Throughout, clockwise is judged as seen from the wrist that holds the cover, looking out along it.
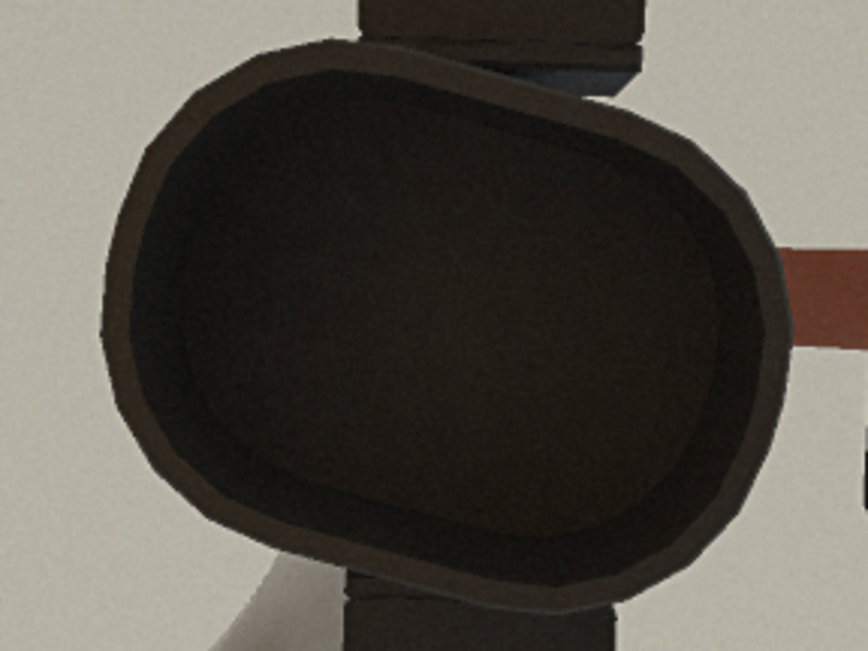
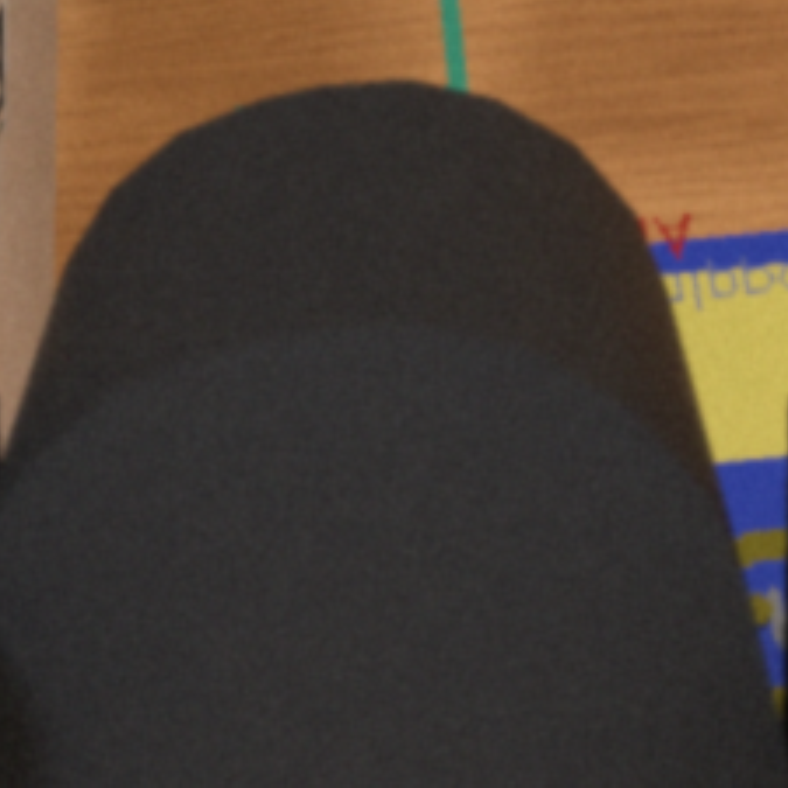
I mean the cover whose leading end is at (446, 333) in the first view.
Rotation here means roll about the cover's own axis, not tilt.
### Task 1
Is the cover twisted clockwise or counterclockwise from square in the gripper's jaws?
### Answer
Counterclockwise
